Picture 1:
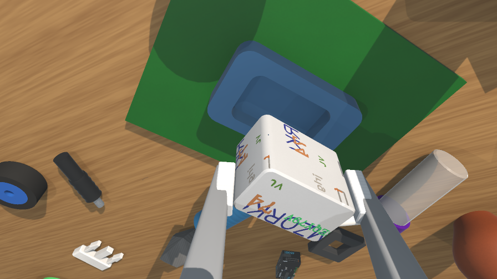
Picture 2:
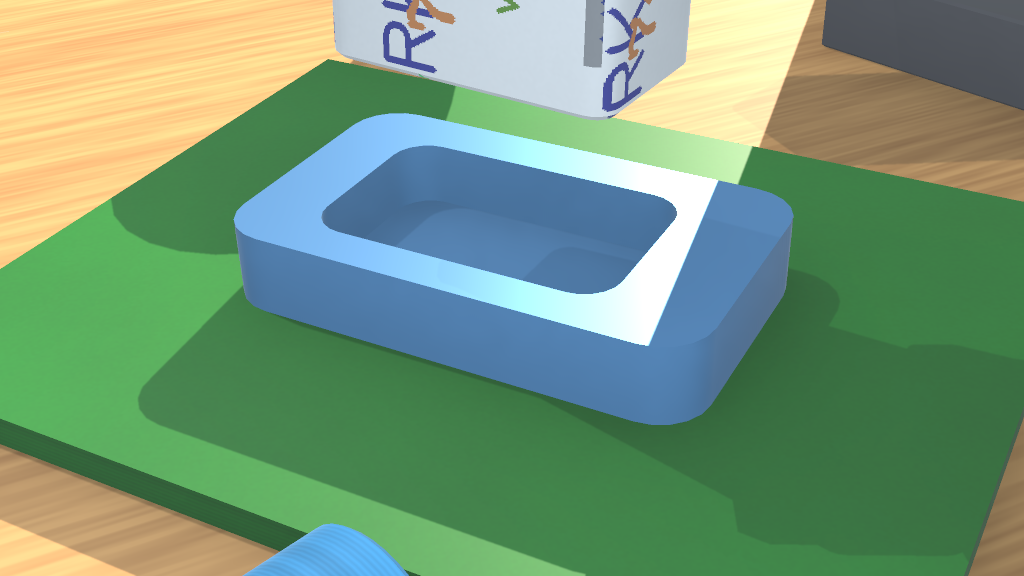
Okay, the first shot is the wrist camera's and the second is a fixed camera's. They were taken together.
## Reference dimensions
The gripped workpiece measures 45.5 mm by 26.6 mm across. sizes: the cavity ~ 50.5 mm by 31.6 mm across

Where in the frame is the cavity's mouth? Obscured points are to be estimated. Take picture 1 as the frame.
[280, 115]
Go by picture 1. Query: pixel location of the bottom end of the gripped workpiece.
[286, 151]
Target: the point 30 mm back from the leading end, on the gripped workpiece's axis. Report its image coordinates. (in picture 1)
[293, 197]
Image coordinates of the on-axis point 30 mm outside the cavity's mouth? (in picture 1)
[283, 150]
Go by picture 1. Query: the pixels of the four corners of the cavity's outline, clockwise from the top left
[256, 71], [335, 114], [301, 150], [227, 115]
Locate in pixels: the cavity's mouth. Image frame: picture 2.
[498, 213]
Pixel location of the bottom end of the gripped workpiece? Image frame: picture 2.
[509, 58]
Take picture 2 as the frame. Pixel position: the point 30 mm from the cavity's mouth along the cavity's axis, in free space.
[493, 30]
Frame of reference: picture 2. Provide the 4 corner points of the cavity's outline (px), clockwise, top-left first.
[305, 223], [412, 140], [689, 202], [604, 302]
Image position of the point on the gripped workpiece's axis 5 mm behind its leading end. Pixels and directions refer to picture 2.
[509, 25]
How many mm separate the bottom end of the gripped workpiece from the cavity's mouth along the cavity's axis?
27 mm
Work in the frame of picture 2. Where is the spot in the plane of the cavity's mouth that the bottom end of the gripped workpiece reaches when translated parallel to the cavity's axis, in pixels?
[512, 222]
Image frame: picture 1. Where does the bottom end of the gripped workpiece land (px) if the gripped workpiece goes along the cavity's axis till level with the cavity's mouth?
[284, 119]
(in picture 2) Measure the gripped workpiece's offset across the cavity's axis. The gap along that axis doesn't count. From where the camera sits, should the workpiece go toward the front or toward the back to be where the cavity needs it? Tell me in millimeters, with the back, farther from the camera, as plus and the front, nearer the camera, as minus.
+3 mm
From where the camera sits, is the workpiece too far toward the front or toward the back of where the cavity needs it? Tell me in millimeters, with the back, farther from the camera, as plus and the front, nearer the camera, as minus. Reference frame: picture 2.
-3 mm
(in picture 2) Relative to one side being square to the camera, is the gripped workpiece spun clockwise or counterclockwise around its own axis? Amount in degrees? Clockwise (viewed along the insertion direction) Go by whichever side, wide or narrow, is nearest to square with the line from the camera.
clockwise, 31 deg
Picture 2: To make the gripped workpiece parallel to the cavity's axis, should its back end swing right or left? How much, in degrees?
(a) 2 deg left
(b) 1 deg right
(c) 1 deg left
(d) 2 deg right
a
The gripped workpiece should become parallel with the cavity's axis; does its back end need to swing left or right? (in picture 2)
left
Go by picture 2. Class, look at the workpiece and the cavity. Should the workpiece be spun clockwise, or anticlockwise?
anticlockwise
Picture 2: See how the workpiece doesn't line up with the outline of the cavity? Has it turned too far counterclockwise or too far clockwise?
clockwise
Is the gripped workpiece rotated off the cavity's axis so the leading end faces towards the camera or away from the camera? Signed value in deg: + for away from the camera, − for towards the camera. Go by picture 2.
-1
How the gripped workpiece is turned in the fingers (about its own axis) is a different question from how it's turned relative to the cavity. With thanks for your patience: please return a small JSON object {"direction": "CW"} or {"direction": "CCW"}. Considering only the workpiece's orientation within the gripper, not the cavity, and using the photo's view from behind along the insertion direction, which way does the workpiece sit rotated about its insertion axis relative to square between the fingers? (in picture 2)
{"direction": "CW"}
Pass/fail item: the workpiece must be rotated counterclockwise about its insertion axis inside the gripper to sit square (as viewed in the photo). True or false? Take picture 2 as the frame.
True
